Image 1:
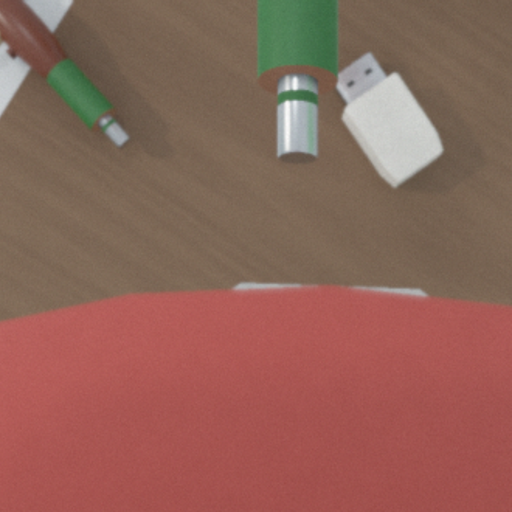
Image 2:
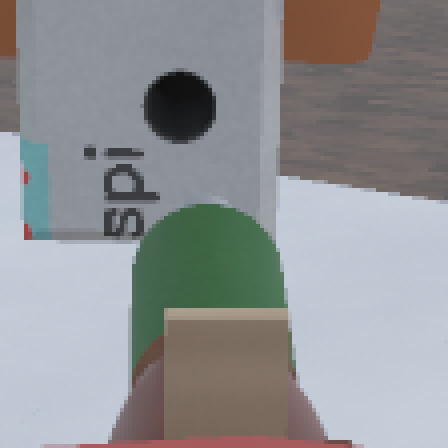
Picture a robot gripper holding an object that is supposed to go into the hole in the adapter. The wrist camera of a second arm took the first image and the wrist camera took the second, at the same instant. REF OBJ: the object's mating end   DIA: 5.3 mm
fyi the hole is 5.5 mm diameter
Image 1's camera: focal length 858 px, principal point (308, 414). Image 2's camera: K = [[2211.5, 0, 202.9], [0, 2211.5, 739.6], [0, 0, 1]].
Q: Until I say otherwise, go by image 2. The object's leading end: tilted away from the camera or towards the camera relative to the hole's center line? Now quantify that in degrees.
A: 1° away
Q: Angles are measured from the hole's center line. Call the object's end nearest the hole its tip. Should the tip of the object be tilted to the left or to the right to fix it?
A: The tip should be tilted to the right.
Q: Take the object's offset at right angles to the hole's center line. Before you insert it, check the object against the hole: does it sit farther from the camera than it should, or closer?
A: Farther
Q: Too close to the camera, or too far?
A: Too far.
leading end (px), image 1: (297, 158)
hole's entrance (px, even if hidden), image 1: (309, 316)
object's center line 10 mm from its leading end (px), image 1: (297, 82)
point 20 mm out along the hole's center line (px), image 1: (315, 161)
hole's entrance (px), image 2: (179, 107)
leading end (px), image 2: (204, 227)
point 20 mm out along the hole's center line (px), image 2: (172, 194)
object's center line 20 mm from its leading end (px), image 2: (210, 331)
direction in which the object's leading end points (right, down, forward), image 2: [-0.02, -0.54, 0.84]
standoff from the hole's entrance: 21 mm
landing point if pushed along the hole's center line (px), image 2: (208, 133)
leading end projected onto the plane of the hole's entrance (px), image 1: (291, 318)
